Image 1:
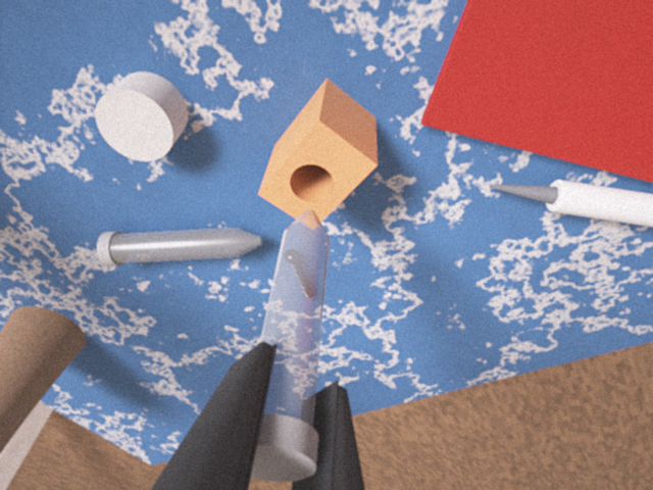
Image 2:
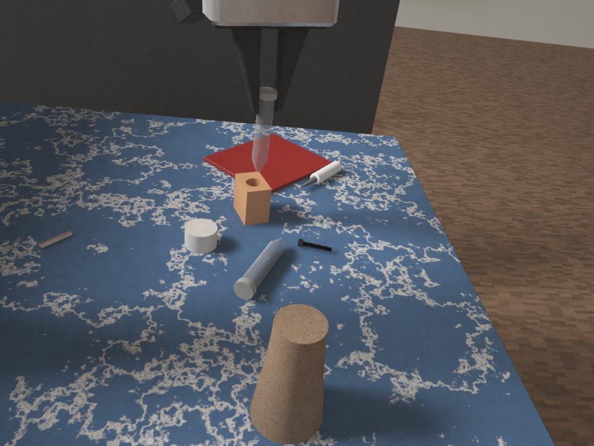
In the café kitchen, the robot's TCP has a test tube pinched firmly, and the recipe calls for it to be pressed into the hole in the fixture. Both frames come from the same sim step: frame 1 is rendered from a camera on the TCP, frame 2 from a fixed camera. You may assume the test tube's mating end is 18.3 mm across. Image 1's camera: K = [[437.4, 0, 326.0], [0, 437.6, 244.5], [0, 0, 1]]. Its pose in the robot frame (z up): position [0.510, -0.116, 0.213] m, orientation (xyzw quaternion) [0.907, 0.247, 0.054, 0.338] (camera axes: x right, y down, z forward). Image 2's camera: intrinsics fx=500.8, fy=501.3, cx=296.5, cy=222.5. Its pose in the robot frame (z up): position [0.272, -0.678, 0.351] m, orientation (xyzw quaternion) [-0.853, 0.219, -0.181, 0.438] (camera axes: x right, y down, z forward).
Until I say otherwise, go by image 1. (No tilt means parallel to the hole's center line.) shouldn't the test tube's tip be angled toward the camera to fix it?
no
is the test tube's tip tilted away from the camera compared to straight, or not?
no
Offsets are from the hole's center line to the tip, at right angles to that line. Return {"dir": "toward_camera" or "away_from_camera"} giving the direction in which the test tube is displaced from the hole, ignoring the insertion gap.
{"dir": "away_from_camera"}
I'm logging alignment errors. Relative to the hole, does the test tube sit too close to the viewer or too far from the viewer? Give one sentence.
It sits too far from the viewer.
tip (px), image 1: [310, 213]
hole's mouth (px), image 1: [311, 183]
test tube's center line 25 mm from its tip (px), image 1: [303, 254]
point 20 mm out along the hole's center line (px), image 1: [307, 210]
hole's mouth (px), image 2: [253, 182]
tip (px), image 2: [258, 171]
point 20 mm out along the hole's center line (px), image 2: [254, 167]
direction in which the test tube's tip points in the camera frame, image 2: [-0.15, 0.81, 0.56]
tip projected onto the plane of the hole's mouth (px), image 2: [257, 183]
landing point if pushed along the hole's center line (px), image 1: [313, 191]
